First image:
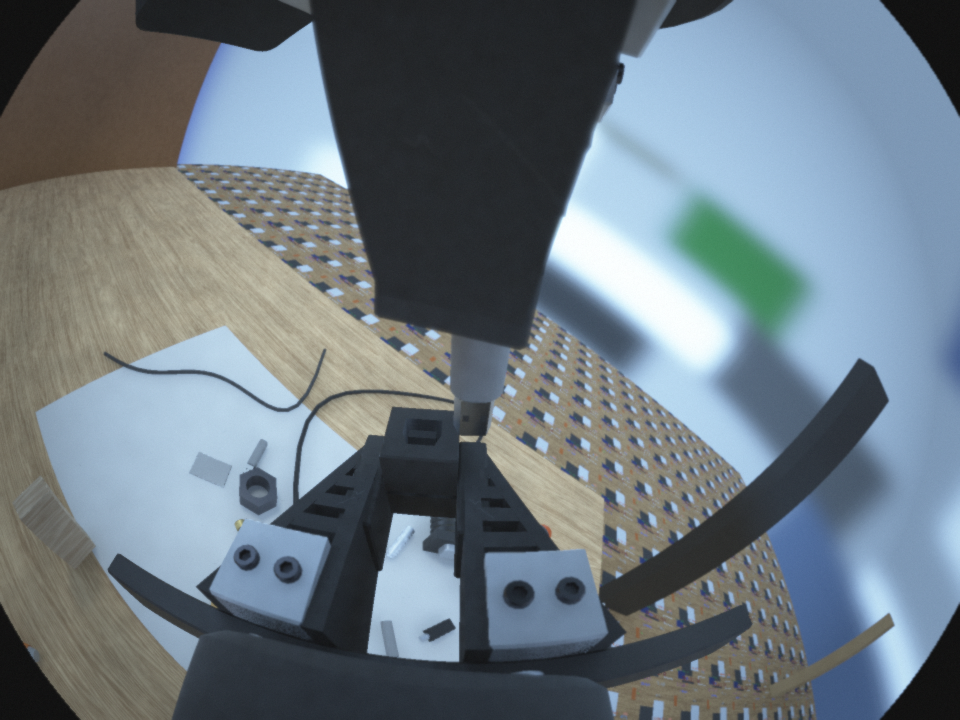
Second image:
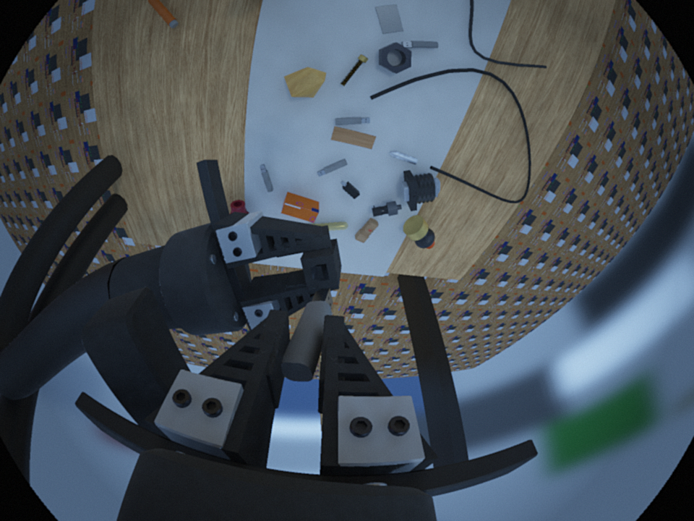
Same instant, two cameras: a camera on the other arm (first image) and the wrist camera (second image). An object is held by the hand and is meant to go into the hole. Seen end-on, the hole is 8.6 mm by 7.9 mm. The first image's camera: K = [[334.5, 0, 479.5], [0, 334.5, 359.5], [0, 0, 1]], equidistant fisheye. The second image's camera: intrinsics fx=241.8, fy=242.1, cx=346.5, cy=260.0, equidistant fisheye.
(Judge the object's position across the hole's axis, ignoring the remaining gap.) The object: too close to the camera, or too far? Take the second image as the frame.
Too far
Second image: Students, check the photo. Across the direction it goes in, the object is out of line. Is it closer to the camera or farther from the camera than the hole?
Farther
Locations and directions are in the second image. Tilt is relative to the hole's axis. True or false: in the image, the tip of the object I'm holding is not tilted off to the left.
True
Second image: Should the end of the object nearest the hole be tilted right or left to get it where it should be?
left
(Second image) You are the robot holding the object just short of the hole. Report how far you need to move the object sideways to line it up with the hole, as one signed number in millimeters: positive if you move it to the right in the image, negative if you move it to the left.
-4.8 mm
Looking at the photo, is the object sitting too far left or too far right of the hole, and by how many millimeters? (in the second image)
Too far right, 4.8 mm
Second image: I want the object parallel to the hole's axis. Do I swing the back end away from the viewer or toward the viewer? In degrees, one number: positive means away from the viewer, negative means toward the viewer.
-2
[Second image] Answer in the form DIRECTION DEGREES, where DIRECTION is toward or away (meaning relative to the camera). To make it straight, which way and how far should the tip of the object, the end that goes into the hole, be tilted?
away 2
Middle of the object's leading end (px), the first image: (472, 423)
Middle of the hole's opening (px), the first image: (422, 431)
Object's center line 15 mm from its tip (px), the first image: (477, 371)
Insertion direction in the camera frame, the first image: [-0.08, 0.83, 0.55]
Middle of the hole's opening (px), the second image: (319, 272)
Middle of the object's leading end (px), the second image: (324, 295)
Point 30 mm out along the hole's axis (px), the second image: (309, 309)
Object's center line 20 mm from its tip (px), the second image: (315, 320)
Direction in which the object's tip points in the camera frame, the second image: [0.12, -0.40, 0.91]
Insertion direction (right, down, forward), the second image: [0.03, -0.40, 0.92]
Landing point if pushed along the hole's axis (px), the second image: (325, 292)
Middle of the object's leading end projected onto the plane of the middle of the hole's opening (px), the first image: (471, 433)
